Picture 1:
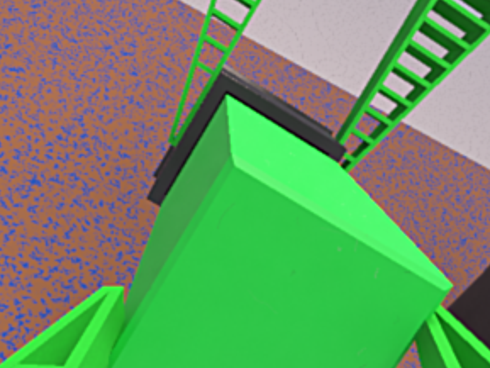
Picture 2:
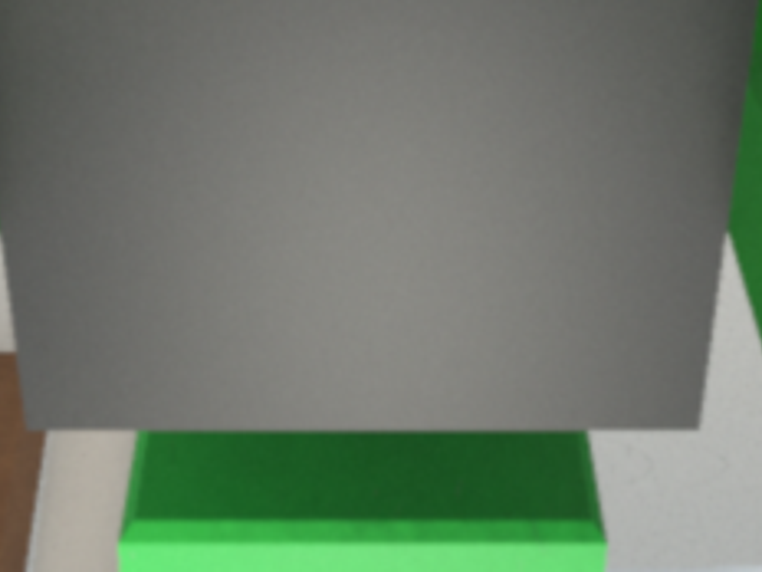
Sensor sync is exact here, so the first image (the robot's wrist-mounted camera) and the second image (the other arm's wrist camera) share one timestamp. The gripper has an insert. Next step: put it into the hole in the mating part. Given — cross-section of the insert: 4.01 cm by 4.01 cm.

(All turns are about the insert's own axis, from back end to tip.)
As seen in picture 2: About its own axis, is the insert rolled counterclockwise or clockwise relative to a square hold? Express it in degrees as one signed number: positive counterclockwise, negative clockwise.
29
